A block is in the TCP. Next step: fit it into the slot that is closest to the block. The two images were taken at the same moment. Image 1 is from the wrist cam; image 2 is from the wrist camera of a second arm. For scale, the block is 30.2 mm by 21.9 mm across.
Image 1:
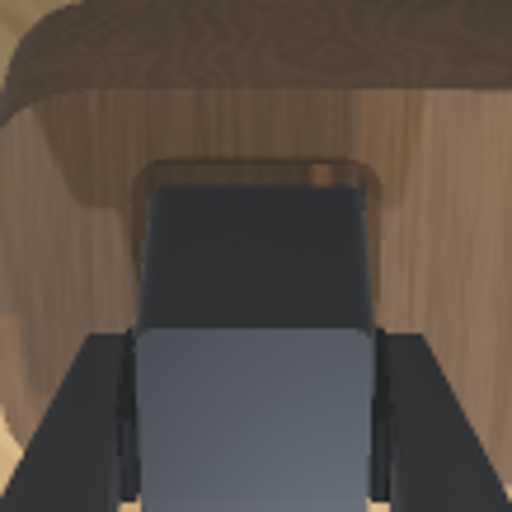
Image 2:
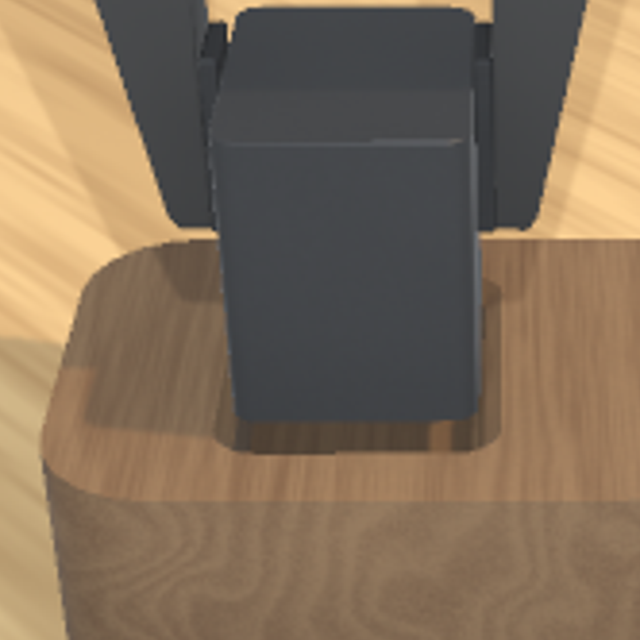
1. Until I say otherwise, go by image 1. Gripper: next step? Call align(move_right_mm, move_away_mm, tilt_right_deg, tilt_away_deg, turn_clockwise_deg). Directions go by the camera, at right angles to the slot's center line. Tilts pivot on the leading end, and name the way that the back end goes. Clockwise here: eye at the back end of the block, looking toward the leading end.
align(0.0, 0.0, 0, 0, 0)
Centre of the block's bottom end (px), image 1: [256, 310]
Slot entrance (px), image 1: [256, 300]
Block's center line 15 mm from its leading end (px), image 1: [255, 391]
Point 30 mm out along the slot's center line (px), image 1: [256, 474]
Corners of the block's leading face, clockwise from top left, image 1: [147, 183], [365, 184], [357, 427], [156, 426]
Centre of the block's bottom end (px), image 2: [363, 341]
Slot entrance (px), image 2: [364, 358]
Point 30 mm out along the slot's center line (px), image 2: [348, 55]
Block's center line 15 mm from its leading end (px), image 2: [355, 193]
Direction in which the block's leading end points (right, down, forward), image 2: [-0.02, 0.80, 0.60]
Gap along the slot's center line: 1.9 mm
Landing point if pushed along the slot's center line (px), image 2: [364, 358]
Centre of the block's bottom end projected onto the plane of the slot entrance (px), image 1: [256, 300]
